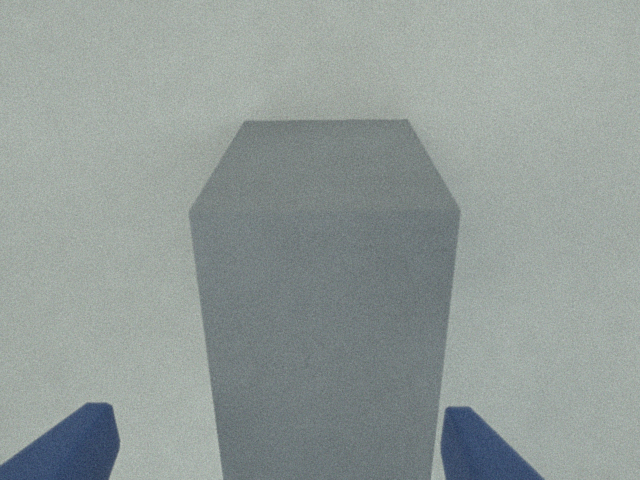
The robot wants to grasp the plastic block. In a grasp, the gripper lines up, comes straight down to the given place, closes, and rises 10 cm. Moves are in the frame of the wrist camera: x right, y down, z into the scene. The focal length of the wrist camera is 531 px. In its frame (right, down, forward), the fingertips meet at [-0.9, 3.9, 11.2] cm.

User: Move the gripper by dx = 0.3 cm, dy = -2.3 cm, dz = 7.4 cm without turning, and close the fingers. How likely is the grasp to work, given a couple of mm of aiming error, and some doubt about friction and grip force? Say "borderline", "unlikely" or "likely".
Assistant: unlikely
